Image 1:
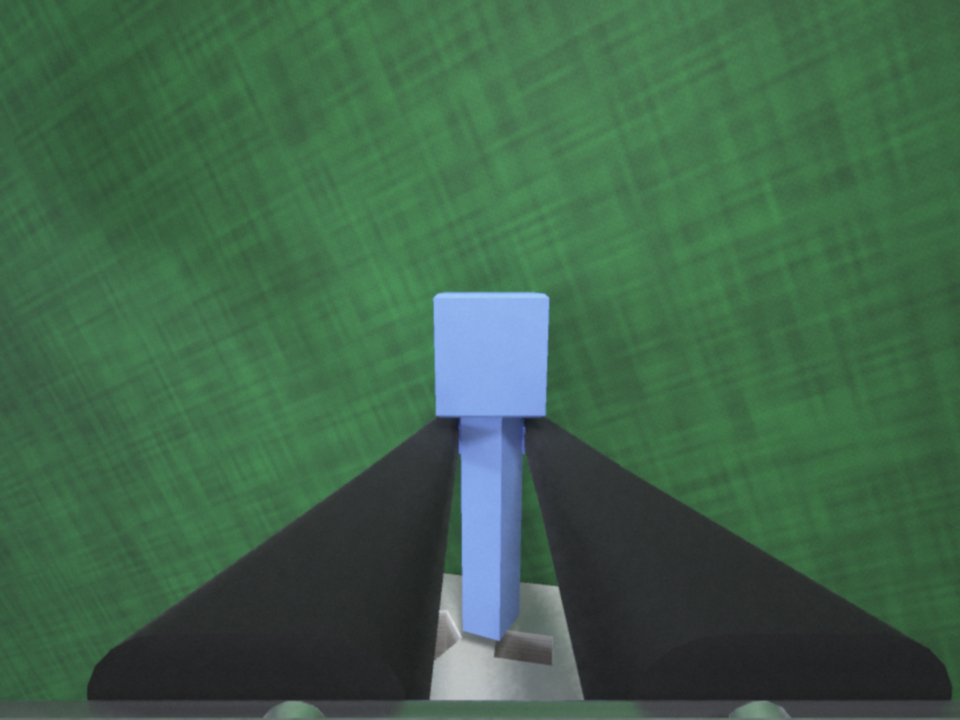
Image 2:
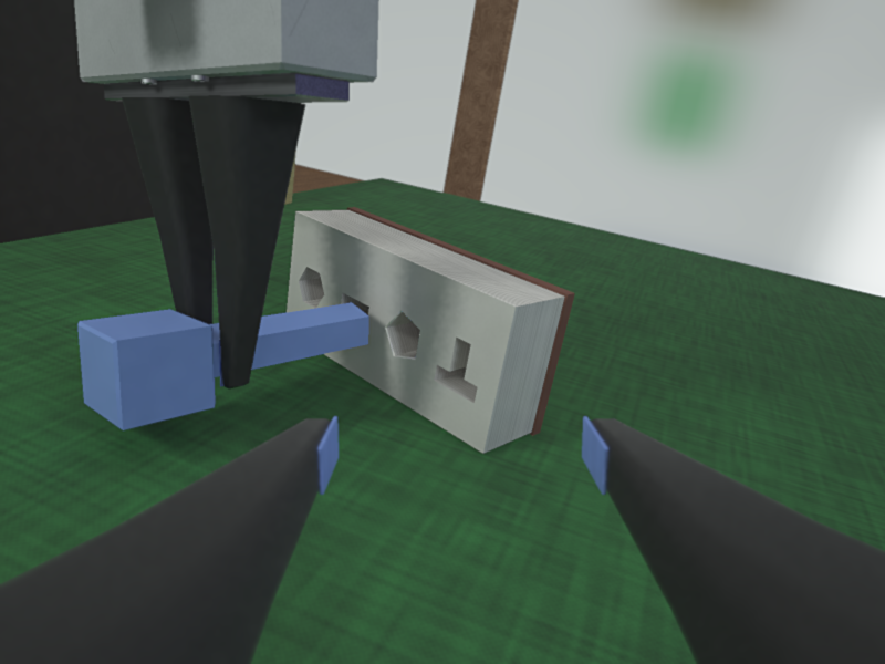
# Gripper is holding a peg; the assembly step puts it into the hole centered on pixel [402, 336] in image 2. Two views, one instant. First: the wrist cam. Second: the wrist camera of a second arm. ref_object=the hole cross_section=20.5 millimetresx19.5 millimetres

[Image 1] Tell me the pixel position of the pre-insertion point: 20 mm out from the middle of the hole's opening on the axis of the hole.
(428, 582)
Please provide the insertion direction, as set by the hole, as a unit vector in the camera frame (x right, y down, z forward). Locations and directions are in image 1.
[0.00, 0.98, 0.18]
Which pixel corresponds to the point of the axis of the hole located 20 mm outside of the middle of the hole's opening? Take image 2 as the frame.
(367, 344)
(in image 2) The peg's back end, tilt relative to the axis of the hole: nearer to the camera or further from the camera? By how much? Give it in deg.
0.0°
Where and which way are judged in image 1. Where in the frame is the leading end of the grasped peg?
(488, 615)
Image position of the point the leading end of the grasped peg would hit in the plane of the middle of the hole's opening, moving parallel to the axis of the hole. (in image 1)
(488, 637)
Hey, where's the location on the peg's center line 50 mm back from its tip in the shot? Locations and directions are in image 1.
(489, 478)
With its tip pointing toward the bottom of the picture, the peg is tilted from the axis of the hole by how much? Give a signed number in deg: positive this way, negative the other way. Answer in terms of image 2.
0.0
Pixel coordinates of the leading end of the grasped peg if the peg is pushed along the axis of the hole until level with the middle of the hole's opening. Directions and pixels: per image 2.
(371, 323)
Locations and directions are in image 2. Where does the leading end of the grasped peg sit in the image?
(355, 326)
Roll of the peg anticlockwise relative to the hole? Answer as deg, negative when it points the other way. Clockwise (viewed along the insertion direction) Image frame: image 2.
+9.0
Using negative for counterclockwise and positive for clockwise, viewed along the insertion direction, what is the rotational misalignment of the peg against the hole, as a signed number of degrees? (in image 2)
-9.0°
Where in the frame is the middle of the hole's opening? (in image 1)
(430, 633)
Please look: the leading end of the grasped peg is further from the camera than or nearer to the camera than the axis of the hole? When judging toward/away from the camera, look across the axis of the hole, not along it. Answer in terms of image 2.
further
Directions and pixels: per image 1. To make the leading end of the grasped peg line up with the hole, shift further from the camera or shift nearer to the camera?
further
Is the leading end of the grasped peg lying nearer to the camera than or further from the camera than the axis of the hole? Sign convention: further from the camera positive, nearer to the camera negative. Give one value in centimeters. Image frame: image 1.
-0.28
